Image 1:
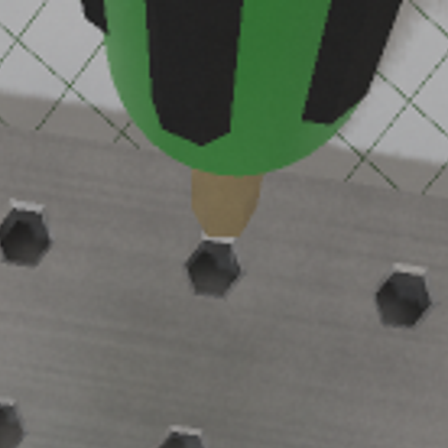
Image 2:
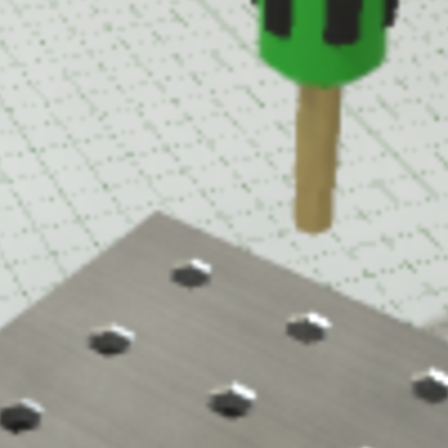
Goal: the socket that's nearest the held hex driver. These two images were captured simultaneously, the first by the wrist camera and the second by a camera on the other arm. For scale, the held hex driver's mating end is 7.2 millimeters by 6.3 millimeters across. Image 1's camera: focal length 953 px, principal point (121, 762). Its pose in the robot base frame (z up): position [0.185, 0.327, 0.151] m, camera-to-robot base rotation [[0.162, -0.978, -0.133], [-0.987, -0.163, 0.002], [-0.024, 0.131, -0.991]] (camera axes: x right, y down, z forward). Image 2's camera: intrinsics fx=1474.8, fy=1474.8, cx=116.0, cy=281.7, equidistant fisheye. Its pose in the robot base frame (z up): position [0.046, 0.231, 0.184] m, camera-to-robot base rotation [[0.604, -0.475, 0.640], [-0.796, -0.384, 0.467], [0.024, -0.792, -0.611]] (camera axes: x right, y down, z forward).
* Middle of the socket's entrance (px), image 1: (213, 265)
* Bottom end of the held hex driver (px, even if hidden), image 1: (224, 208)
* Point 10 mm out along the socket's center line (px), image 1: (219, 234)
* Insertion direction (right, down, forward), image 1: [0.02, -0.13, 0.99]
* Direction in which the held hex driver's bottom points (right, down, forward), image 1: [0.06, -0.18, 0.98]
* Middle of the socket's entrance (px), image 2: (307, 328)
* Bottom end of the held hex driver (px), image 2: (312, 224)
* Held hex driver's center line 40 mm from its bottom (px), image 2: (323, 21)
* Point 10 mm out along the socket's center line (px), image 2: (313, 285)
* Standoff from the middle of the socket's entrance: 25 mm
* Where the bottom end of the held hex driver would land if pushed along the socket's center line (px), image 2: (298, 336)
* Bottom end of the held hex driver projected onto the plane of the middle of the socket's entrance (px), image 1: (208, 290)
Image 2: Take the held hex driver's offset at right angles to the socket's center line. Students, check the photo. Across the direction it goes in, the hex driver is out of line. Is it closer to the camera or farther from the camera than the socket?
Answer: Closer
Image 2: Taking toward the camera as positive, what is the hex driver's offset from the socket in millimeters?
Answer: 3 mm
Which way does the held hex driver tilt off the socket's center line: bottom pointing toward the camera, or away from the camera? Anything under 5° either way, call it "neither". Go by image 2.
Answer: neither
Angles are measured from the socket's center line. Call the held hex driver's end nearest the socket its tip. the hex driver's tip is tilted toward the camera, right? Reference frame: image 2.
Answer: no
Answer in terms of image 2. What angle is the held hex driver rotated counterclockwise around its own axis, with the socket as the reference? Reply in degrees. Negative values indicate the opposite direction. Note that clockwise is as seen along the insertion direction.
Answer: +8.8
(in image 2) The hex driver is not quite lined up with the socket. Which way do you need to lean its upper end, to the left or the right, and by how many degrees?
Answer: To the right, 3.1°
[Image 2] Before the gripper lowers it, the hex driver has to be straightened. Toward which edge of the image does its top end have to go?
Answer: Right
